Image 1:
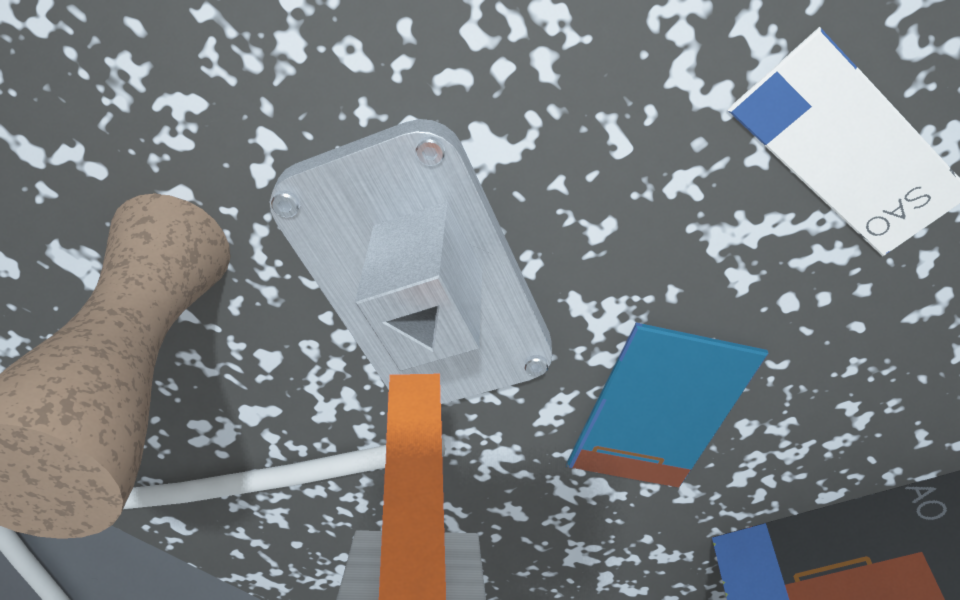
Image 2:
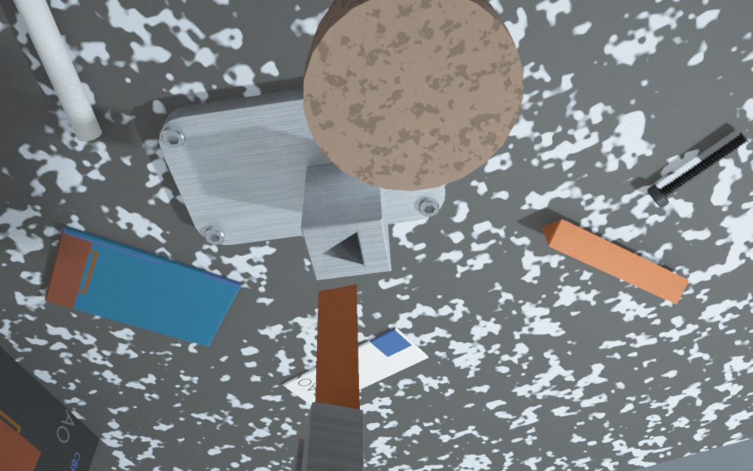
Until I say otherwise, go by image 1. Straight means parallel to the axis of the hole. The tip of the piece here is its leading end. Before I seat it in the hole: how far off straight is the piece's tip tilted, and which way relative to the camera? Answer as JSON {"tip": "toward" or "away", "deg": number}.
{"tip": "away", "deg": 2}

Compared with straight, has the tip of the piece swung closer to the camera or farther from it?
farther

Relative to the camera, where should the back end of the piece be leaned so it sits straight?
Away from the camera

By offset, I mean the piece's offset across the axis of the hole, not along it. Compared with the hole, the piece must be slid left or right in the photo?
Left

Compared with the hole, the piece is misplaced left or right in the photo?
Right

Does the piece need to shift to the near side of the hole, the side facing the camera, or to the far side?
near

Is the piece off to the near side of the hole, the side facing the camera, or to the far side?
far

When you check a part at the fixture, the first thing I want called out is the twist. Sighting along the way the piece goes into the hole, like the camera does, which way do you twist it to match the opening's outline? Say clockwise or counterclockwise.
counterclockwise

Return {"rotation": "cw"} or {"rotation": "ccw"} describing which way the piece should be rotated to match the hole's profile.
{"rotation": "ccw"}

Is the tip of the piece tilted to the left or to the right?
The tip is tilted to the left.

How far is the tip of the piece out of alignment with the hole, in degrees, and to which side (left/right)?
5 degrees, left

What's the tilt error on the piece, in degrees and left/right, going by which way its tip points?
5° left
